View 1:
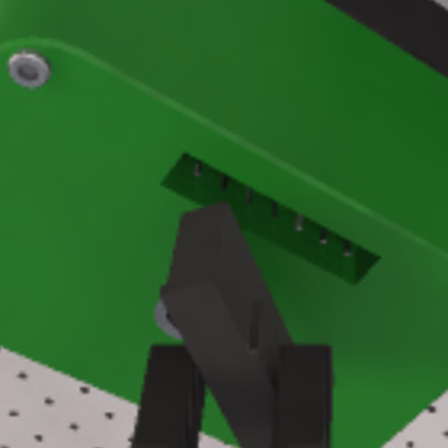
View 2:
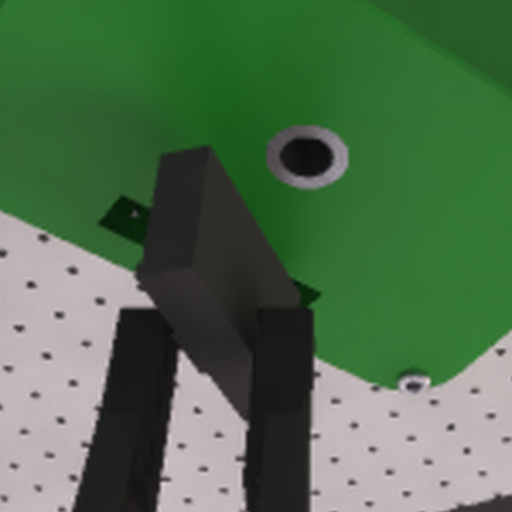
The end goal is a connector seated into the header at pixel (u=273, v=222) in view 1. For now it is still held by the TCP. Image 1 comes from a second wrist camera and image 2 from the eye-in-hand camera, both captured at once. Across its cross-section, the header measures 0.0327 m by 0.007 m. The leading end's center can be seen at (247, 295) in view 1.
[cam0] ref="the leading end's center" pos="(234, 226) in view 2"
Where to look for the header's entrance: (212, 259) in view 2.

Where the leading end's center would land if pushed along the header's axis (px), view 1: (249, 275)
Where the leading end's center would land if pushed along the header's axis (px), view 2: (237, 205)
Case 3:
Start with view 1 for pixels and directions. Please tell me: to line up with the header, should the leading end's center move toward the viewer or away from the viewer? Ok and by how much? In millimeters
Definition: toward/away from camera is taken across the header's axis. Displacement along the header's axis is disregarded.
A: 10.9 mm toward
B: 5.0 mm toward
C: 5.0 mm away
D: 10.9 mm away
A
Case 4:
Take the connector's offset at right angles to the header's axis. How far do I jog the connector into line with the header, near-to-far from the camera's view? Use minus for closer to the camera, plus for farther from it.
-10.9 mm
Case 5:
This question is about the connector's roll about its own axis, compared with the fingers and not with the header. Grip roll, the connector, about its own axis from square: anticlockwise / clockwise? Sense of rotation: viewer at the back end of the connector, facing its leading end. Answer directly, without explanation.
Anticlockwise
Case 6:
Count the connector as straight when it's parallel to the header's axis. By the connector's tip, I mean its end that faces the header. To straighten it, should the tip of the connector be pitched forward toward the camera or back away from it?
The tip should be pitched forward toward the camera.
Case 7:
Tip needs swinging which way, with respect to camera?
Toward the camera.
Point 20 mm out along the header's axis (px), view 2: (198, 367)
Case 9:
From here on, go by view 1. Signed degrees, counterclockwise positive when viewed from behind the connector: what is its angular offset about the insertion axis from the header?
-36
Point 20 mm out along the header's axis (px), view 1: (263, 323)
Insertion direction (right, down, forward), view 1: [-0.01, -0.70, 0.72]
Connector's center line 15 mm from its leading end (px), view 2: (224, 318)
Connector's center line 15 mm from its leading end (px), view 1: (239, 361)
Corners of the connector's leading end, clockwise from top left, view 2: (160, 152), (210, 142), (300, 291), (256, 299)
